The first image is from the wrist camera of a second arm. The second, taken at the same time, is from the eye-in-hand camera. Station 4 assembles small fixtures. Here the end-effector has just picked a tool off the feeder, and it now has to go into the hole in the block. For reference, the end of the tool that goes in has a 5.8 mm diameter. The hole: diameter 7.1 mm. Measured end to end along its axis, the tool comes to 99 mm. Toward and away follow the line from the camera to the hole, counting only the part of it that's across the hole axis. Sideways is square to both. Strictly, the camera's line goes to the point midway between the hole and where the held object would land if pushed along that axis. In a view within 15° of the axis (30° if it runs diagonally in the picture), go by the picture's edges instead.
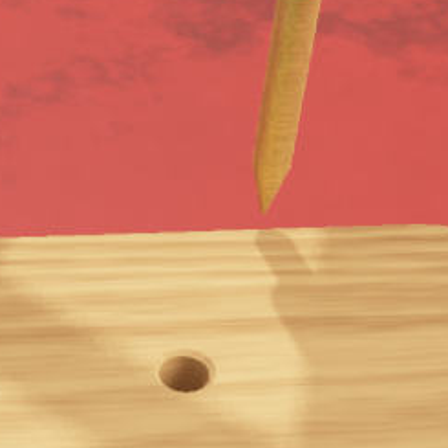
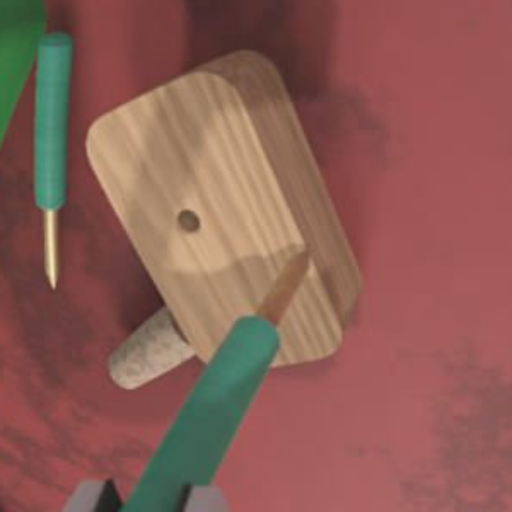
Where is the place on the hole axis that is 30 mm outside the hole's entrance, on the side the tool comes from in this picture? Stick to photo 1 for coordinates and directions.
(206, 187)

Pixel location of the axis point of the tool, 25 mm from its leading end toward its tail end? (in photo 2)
(277, 301)

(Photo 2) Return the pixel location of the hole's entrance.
(187, 222)

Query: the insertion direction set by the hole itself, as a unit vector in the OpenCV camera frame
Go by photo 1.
[0.02, 0.70, 0.71]

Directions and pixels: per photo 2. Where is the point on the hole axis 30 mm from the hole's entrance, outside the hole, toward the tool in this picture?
(134, 278)

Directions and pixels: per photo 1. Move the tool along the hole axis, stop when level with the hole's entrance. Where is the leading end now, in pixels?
(261, 223)

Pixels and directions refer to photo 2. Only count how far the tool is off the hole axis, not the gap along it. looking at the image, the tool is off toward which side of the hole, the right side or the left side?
the right side

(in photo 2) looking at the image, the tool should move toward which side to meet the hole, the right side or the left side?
the left side

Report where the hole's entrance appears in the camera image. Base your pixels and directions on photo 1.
(184, 370)

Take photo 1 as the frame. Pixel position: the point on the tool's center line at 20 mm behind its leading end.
(282, 97)

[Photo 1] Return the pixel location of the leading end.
(263, 211)

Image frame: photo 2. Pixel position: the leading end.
(308, 249)

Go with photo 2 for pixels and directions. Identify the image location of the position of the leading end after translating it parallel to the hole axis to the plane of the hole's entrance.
(310, 245)
